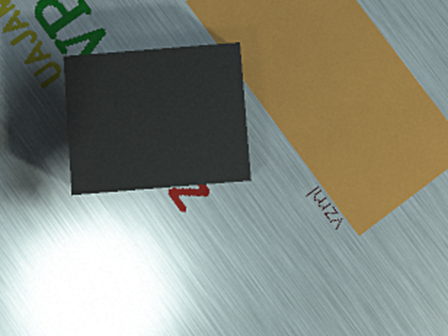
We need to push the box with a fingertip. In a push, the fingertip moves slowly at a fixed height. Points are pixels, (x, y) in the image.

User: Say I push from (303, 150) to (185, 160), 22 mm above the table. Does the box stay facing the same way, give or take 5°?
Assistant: No
